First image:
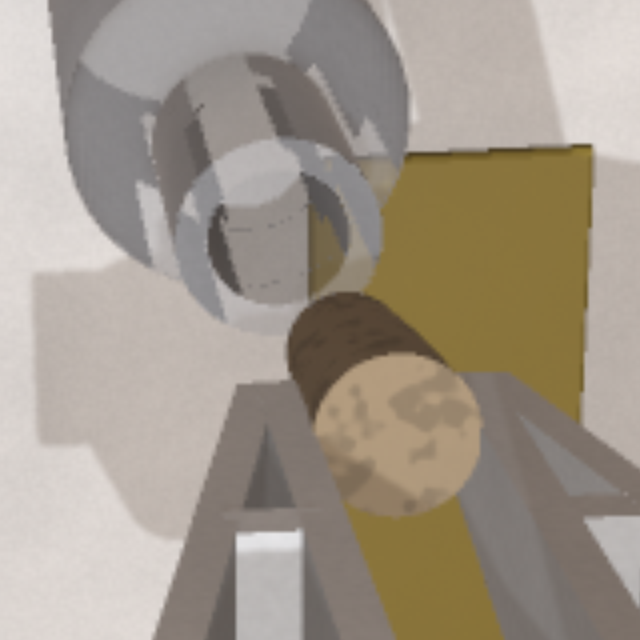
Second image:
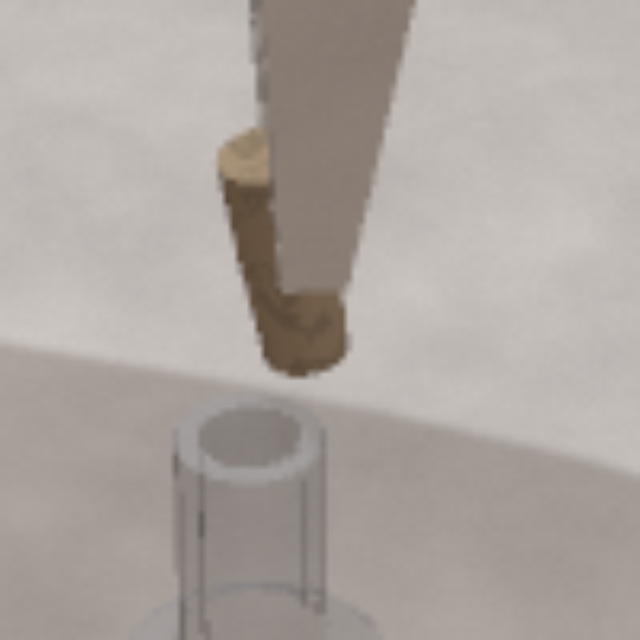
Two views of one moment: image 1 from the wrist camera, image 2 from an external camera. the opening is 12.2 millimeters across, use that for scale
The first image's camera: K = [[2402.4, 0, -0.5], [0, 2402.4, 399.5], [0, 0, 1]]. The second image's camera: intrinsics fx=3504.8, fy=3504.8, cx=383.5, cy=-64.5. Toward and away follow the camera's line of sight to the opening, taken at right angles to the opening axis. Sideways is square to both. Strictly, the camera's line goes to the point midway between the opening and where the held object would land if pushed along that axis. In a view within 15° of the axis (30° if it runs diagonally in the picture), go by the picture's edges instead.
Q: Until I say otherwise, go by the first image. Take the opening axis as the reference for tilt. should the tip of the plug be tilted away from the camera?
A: no

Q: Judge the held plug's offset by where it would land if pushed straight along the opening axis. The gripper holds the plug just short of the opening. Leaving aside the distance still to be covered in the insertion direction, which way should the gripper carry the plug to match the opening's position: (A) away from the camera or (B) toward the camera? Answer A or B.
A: B

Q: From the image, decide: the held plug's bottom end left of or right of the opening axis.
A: right
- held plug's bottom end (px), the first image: [345, 349]
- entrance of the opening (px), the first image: [278, 238]
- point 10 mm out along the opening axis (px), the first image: [293, 278]
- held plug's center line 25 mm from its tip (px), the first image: [392, 427]
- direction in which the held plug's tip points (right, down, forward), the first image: [0.00, -0.25, 0.97]
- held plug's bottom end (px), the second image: [306, 351]
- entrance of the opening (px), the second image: [249, 437]
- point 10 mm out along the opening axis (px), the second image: [248, 365]
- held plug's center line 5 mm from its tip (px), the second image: [299, 315]
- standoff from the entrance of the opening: 8.4 mm
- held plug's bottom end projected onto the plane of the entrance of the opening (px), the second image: [307, 410]
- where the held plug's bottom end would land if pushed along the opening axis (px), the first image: [331, 314]
